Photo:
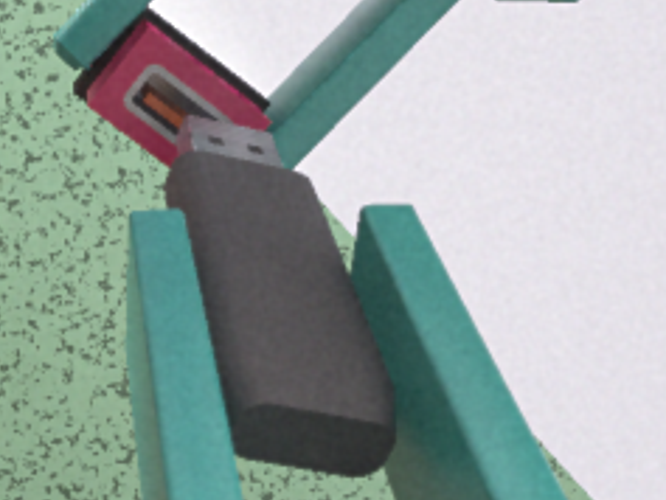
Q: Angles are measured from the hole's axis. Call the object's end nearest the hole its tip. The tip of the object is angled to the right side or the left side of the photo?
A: It is angled to the left side.
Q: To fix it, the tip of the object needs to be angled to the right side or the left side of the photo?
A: It needs to be angled to the right side.
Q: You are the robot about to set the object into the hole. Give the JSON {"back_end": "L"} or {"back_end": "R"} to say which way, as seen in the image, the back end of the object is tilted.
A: {"back_end": "R"}
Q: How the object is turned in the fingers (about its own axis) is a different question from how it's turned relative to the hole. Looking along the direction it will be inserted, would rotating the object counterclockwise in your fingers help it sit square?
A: Yes
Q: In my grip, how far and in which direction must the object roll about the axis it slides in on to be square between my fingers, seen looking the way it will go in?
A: 16° counterclockwise
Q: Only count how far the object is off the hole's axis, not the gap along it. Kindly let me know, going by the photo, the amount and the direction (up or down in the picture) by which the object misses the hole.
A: Down, 2.6 mm
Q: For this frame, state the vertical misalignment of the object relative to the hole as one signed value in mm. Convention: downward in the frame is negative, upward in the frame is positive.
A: -2.6 mm
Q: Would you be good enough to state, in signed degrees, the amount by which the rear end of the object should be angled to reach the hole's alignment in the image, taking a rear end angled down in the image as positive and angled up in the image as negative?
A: -19°
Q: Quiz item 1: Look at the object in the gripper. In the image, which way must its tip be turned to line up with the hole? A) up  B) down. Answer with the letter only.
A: B
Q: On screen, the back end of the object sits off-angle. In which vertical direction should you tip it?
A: Up
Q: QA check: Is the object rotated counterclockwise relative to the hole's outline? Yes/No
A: Yes
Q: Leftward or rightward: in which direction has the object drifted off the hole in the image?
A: Rightward
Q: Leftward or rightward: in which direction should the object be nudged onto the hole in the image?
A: Leftward
